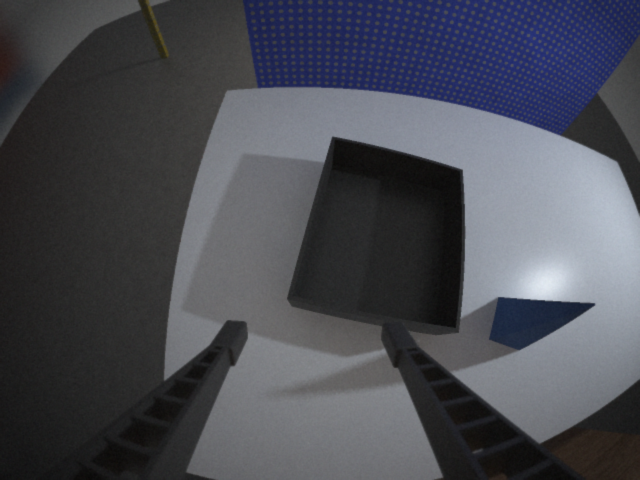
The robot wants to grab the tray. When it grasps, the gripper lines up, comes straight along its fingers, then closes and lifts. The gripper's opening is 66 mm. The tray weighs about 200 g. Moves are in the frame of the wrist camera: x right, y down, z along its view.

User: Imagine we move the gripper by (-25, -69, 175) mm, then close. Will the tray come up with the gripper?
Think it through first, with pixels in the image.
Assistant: Open fingertips: (266, 218) and (324, 218)
Their height above the table: 10 mm
Way in: clear.
The fingers overlap it by 50 mm from their tips.
Width at the pads: 7 mm
Once gripped, the pads press on it head-on.
Weight: about 200 g
Center of mass: (384, 236)
The pads can hold that.
Answer: Yes.

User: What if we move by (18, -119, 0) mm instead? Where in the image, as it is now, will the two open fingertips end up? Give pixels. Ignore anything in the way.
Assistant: (286, 96) and (411, 102)

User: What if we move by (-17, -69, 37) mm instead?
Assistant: (236, 201) and (342, 202)

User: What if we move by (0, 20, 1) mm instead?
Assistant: (251, 365) and (379, 366)

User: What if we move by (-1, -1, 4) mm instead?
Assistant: (248, 326) and (378, 328)

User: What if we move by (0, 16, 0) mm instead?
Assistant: (249, 359) and (379, 360)

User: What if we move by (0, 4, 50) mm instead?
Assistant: (267, 312) and (364, 313)

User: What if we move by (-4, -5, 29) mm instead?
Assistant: (253, 305) and (364, 307)

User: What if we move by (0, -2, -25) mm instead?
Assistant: (232, 344) and (394, 346)
